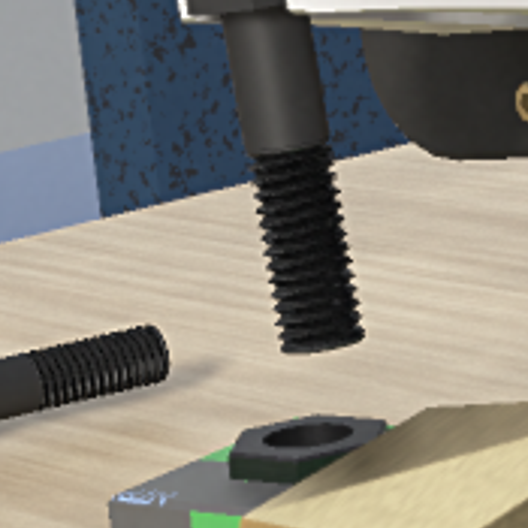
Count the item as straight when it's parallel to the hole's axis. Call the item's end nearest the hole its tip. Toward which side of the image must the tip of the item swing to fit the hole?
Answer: Left
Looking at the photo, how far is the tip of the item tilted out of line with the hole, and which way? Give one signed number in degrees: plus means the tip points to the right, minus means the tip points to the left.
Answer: 4°
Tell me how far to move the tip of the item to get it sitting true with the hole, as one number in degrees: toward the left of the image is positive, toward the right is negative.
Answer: 4°
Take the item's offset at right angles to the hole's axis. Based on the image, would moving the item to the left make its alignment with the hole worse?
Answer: No
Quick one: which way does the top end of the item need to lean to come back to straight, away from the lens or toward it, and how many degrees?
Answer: Toward the lens, 4°
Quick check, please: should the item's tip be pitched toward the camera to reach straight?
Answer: No
